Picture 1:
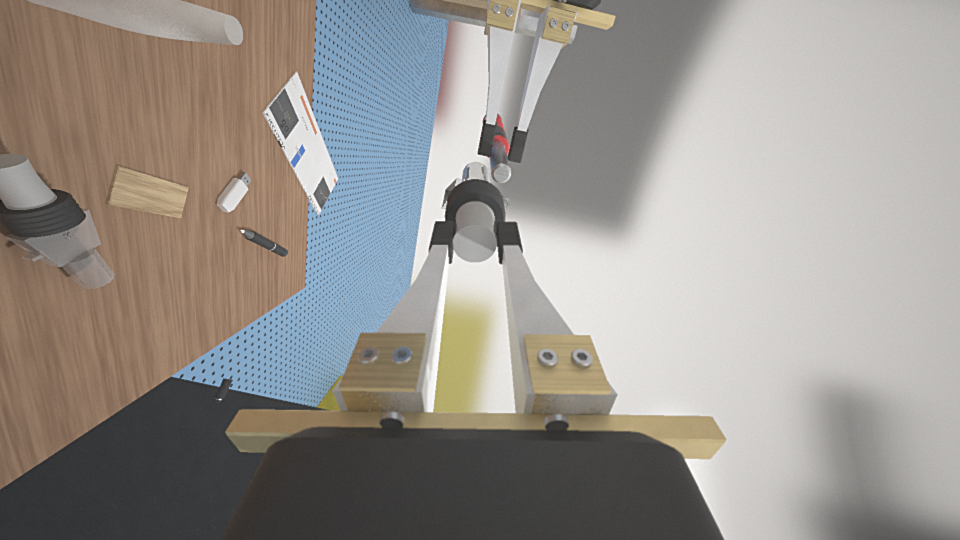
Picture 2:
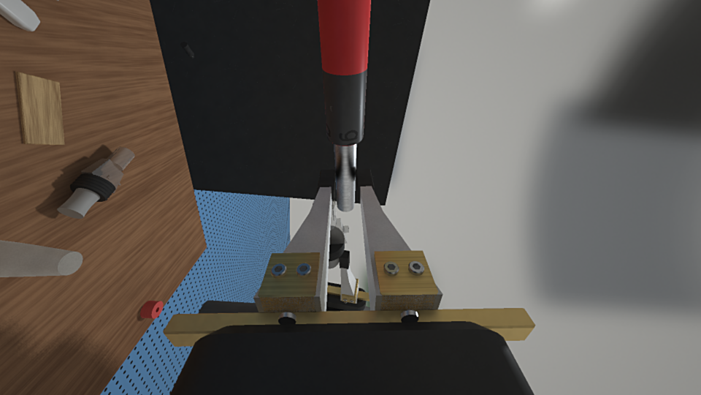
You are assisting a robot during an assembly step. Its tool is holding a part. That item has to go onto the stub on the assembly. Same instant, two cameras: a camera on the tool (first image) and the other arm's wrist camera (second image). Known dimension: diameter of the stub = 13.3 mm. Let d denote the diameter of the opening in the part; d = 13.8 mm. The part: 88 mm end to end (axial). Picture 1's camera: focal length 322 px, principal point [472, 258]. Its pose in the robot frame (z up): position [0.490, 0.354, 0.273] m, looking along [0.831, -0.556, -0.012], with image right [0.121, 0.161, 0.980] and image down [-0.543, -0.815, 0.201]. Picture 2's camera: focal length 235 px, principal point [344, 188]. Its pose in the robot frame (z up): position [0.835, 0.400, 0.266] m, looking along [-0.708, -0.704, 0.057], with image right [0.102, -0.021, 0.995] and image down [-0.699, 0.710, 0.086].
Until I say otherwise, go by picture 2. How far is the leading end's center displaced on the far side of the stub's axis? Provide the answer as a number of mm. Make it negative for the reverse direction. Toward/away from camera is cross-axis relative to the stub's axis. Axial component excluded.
5
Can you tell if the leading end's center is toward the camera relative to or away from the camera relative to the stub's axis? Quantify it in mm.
away, 5 mm
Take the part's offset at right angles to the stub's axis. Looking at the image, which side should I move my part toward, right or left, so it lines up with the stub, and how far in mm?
Right, 16 mm
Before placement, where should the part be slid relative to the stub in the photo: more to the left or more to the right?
It should be slid more to the right.
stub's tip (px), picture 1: [501, 174]
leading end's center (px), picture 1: [475, 174]
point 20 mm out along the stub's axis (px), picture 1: [503, 185]
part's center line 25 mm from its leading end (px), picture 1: [475, 189]
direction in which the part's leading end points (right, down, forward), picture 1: [0.01, -0.56, 0.83]
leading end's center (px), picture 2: [324, 203]
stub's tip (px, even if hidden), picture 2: [345, 206]
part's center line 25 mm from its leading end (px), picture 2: [326, 223]
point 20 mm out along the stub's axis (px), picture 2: [345, 222]
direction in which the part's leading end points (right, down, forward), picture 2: [-0.01, -0.70, -0.71]
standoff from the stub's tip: 0 mm
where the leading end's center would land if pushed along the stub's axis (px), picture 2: [324, 203]
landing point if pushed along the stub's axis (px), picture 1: [475, 174]
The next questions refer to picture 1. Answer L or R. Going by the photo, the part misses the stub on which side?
L
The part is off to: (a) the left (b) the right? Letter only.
a
